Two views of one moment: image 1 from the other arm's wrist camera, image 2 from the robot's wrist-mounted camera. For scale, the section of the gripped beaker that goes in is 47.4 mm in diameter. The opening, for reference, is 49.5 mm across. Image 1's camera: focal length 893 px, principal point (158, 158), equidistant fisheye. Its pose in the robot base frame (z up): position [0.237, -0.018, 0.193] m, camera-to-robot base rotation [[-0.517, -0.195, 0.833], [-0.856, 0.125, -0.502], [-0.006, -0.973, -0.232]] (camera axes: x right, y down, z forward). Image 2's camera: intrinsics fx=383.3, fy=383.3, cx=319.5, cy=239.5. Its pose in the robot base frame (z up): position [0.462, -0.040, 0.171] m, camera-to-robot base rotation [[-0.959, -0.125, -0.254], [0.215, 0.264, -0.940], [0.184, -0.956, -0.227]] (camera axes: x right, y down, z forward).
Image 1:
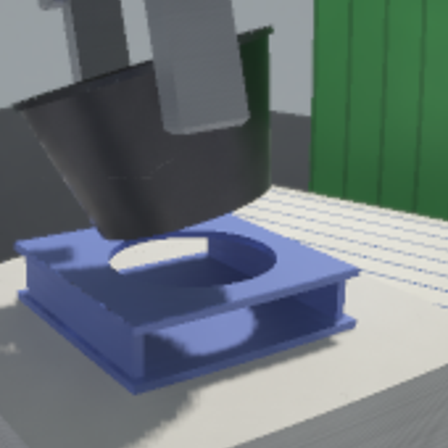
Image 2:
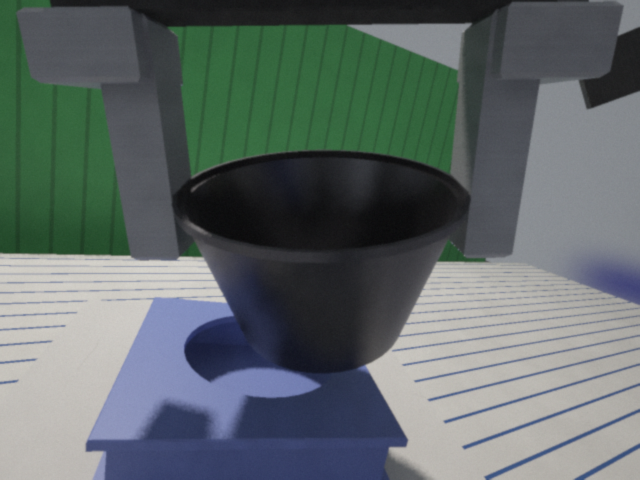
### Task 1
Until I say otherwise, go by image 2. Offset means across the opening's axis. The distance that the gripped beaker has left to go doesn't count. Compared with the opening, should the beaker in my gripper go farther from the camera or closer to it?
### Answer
It should go farther from the camera.
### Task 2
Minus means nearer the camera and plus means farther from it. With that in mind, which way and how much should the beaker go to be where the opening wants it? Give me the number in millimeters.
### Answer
+8.0 mm
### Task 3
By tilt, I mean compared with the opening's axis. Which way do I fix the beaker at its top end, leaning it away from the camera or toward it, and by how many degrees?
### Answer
Away from the camera, 14.1°
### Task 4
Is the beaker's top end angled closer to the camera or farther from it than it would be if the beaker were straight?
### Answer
It's angled closer to the camera.
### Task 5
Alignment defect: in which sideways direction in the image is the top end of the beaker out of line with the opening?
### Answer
Left
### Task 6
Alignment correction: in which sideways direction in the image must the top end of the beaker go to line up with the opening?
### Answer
Right
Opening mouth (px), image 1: (192, 256)
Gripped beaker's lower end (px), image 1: (185, 209)
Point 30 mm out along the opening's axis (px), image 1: (193, 156)
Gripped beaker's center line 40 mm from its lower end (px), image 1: (142, 65)
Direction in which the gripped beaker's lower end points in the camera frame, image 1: [0.29, 0.95, 0.12]
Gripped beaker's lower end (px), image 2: (321, 313)
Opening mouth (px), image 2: (262, 348)
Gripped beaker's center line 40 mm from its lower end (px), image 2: (320, 186)
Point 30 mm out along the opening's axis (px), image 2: (276, 263)
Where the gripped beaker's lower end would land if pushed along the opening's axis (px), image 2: (310, 370)
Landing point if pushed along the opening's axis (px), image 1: (185, 278)
